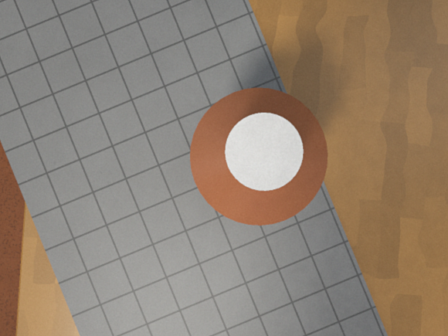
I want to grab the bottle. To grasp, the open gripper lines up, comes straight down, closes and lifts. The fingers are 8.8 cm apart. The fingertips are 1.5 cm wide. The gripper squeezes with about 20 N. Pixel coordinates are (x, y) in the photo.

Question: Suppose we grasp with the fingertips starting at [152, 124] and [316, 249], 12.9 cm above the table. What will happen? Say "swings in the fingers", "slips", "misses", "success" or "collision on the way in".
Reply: slips
